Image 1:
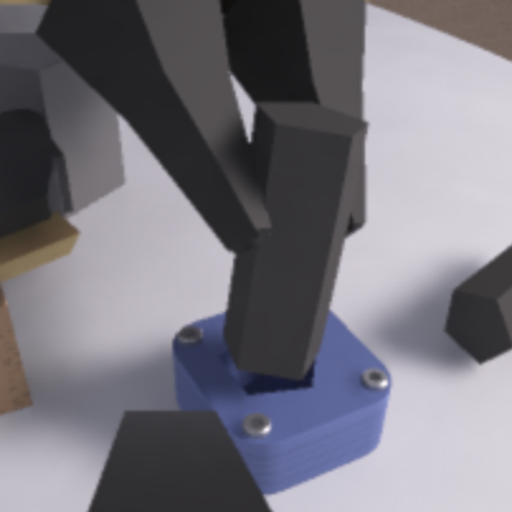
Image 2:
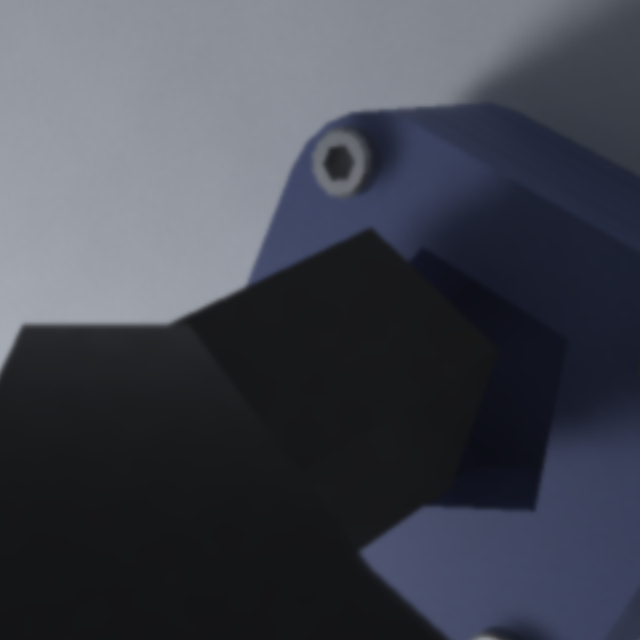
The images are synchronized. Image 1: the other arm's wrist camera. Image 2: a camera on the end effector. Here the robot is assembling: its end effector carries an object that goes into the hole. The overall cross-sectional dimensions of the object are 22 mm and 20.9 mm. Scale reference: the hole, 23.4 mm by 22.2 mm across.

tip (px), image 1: (270, 350)
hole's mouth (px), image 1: (271, 361)
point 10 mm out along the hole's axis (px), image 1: (272, 327)
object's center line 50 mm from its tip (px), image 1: (311, 129)
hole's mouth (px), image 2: (441, 392)
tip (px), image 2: (376, 363)
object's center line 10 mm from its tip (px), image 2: (297, 408)
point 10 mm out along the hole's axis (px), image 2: (370, 415)
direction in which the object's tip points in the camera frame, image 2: [0.75, -0.37, 0.55]
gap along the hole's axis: 6.5 mm
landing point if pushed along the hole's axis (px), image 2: (422, 350)
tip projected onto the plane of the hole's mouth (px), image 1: (269, 373)
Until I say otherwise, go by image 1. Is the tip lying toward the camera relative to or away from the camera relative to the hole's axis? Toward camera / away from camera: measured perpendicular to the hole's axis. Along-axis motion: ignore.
toward
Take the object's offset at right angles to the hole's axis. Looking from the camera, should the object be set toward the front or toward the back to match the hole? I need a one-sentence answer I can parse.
It should be set toward the back.
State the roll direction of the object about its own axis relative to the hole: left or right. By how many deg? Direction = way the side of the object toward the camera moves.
left, 14.6°
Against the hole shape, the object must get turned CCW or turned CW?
CCW
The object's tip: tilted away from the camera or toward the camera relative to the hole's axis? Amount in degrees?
toward, 8.4°
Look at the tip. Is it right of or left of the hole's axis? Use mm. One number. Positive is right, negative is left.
-0.2
